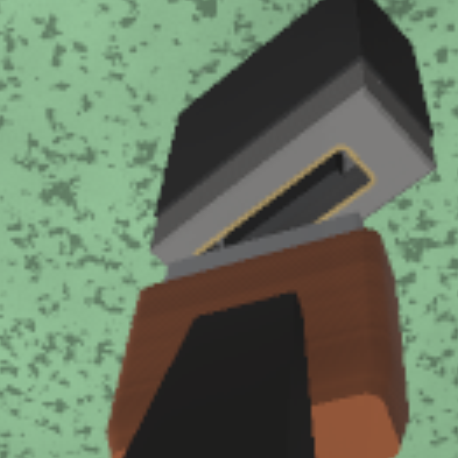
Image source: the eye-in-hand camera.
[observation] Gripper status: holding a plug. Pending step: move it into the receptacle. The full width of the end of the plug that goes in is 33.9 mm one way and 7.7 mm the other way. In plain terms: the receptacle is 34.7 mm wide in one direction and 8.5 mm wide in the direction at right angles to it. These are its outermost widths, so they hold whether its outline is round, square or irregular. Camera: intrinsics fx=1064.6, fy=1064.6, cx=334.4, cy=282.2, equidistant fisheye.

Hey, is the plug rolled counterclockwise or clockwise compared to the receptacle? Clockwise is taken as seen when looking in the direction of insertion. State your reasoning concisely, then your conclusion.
Across its leading end, its midline runs from (174, 280) to (365, 229)
Matched to the receptacle, that would run from (195, 308) to (346, 199)
So it's rolled about 22° clockwise
So: clockwise

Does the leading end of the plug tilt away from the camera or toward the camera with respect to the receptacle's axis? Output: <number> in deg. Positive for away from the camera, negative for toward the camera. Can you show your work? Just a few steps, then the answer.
Leading end at (268, 255)
10 mm back along its center line: (265, 289)
If it were straight, that would be at (266, 289)
The difference has a component of 0.5 px toward the camera
At about 5.13 px/mm, that's 0.5 / 5.13 = 0.1 mm
Its back end leans asin(0.1 / 10) = 1° that way, so its leading end points away from the camera
So: 1

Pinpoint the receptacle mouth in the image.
(282, 219)

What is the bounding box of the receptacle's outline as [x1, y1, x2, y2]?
[195, 147, 372, 285]

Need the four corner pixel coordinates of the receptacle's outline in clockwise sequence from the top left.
(195, 256), (342, 147), (372, 180), (227, 285)

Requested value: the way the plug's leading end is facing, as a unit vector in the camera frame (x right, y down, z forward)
[-0.01, -0.56, 0.83]

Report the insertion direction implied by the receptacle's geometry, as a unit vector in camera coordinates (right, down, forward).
[-0.02, -0.57, 0.82]

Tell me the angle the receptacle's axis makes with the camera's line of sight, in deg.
31 deg

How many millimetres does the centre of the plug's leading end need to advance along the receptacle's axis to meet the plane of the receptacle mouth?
13.7 mm

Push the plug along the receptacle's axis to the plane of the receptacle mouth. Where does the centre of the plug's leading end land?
(270, 213)

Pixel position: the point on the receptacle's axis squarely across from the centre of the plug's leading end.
(280, 261)

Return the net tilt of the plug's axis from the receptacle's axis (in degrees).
1 deg
